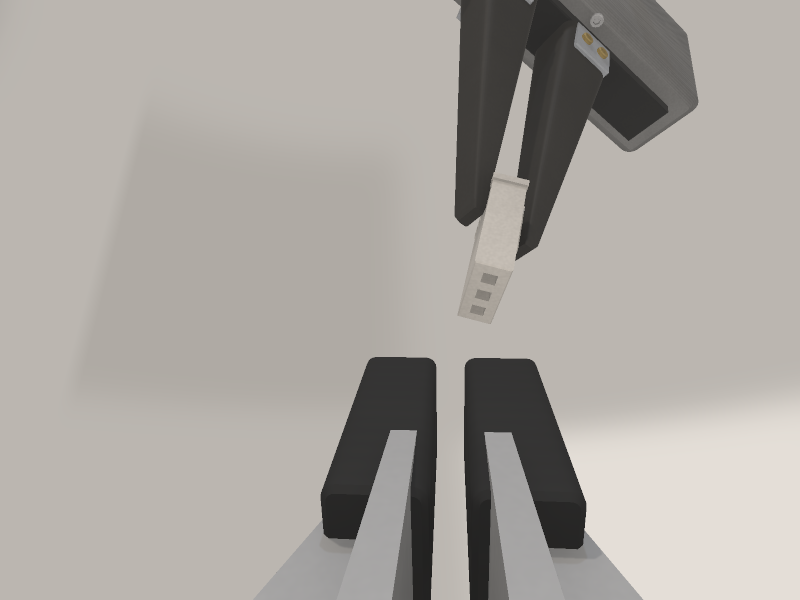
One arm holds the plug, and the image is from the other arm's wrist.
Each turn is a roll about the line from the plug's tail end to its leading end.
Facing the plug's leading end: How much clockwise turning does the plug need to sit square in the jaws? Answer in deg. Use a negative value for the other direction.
28
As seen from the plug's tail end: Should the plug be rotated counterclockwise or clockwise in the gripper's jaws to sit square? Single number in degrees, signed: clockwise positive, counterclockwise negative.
-28
